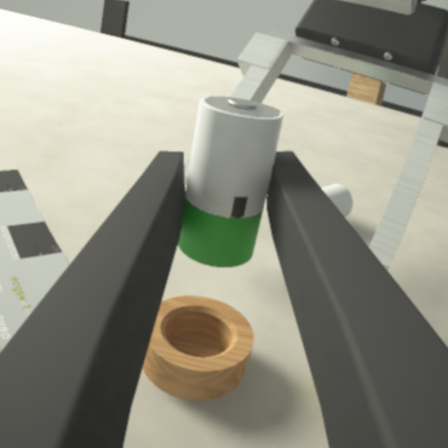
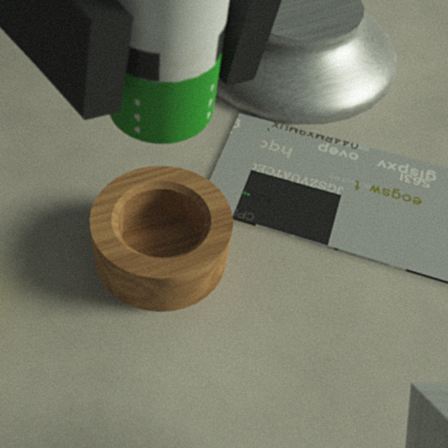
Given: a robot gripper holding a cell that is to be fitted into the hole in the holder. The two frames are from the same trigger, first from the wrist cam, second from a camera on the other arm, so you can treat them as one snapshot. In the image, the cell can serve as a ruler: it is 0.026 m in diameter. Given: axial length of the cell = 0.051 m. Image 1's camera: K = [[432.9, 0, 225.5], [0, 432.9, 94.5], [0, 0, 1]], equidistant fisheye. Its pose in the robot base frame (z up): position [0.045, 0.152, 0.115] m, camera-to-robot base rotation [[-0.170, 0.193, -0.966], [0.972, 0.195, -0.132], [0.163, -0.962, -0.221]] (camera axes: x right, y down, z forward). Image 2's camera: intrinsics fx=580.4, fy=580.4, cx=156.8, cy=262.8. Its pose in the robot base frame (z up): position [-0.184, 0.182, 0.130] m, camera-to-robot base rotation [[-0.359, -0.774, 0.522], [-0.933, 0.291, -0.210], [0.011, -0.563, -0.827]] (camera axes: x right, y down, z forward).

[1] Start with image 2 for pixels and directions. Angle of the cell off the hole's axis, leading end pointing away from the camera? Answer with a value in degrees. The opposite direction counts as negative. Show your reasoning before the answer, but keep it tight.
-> Leading end at (160,106)
20 mm back along its center line: (163,36)
If it were straight, that would be at (162,34)
The difference has a component of 2.1 px nearer to the camera
At about 2.79 px/mm, that's 2.1 / 2.79 = 0.8 mm
Its top leans asin(0.8 / 20) = 2° that way, so its leading end points further from the camera
So: 2
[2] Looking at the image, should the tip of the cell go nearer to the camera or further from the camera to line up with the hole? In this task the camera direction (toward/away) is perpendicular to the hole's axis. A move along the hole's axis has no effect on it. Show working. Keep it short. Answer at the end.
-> Image 2: leading end at (160,106), hole at (161,218)
Image 1: leading end at (215,247), hole at (199,330)
Let g be the gap along the axis, d the offset away from image 2's camera, and s the offset to the right in image 2
s ≈ -0.9 mm
In image 2 it looks 27.4 mm out along the axis: 0.63 g + 0.78 d = 27.4
In image 1 it looks 29.1 mm out along the axis: 0.72 g - 0.62 d + 0.32 s = 29.1
Solving: g = 41.9 mm, d = 1.3 mm
So: nearer
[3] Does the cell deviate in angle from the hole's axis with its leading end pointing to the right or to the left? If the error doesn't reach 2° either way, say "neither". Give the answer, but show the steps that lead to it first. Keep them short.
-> Leading end at (160,106)
20 mm back along its center line: (163,36)
If it were straight, that would be at (162,34)
The difference has a component of 1.3 px to the right
At about 4.6 px/mm, that's 1.3 / 4.6 = 0.3 mm
Its top leans asin(0.3 / 20) = 1° that way, so its leading end points to the left
So: neither
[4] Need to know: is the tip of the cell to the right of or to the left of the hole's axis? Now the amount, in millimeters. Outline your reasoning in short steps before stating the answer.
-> Leading end at (160,106), hole at (161,218)
Gap along the axis ≈ 42.1 mm
Pushed straight in, it lands at (158,214)
Its miss has a component of 2.9 px to the left
Scale that way ≈ 3.28 px/mm
Offset = 2.9 / 3.28 = 0.9 mm
So: left, 0.9 mm
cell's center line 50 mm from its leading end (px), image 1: (242,106)
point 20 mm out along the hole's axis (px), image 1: (206,293)
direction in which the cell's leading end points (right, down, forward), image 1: [-0.17, 0.97, 0.18]
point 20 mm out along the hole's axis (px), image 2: (162,172)
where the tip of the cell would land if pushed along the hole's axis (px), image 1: (199,333)
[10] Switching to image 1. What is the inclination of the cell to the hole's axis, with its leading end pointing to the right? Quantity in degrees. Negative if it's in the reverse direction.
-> 0
